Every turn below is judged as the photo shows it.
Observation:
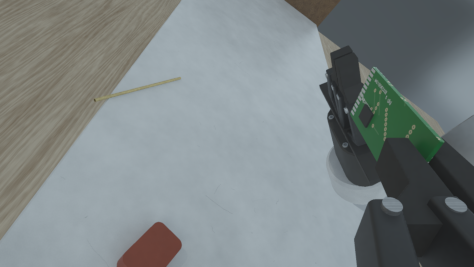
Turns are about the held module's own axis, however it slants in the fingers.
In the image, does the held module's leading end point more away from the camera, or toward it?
away
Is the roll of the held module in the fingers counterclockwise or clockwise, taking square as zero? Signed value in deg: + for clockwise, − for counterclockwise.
10
